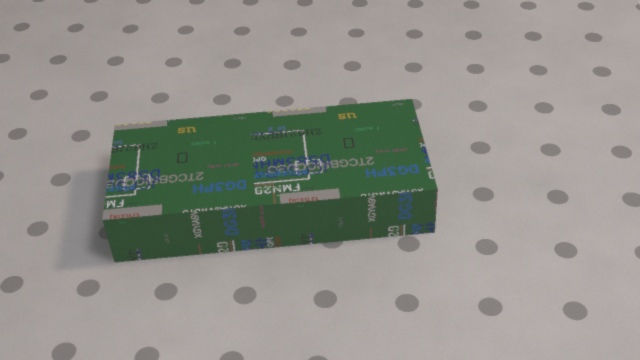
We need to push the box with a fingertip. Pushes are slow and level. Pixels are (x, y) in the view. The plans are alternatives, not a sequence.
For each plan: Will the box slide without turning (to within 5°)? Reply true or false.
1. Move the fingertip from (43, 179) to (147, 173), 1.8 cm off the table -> true
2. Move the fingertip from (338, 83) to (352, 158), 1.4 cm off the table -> false
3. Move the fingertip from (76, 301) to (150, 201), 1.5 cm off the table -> false
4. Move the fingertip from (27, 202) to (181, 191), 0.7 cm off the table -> true
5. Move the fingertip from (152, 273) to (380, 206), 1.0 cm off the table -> false
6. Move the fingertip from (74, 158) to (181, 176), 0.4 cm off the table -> true
